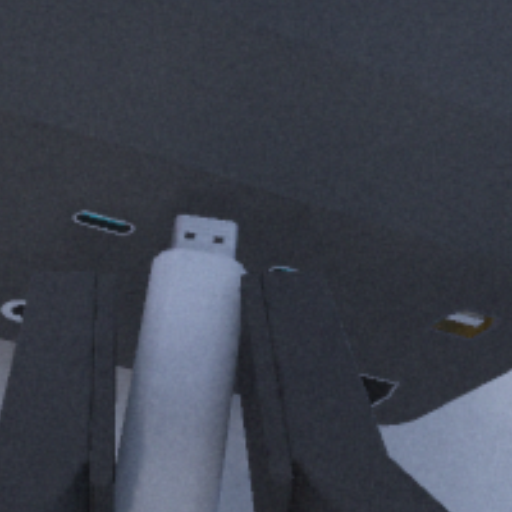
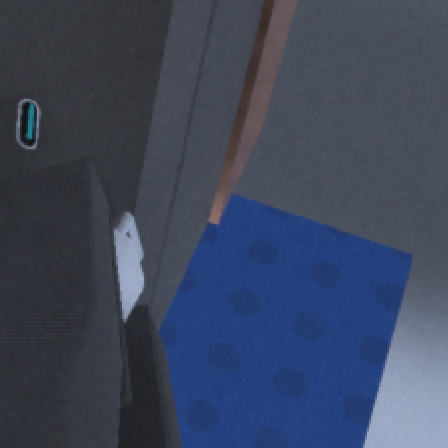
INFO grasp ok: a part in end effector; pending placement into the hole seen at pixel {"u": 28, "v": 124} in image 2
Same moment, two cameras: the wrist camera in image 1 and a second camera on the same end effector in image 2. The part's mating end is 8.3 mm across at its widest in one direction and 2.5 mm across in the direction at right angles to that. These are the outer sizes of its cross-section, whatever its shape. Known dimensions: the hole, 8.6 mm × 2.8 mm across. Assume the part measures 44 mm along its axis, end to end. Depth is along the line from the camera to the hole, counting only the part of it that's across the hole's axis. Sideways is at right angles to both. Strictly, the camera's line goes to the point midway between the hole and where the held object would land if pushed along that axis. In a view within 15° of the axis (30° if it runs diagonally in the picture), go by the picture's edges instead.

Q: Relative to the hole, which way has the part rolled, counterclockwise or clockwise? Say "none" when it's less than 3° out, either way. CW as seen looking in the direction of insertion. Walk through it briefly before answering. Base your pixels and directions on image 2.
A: Across its tip, its midline runs from [123, 235] to [139, 235]
Matched to the hole, that would run from [123, 232] to [139, 238]
So it's rolled about 25° counterclockwise
Answer: counterclockwise
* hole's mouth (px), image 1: [103, 223]
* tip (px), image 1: [206, 222]
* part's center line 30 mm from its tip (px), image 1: [173, 437]
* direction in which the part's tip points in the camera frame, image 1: [0.17, -0.79, 0.59]
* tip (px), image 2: [131, 235]
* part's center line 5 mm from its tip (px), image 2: [119, 253]
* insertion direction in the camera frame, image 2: [0.40, -0.57, 0.72]
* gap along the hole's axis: 9.5 mm
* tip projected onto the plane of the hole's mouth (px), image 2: [152, 195]
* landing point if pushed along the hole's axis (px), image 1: [207, 161]
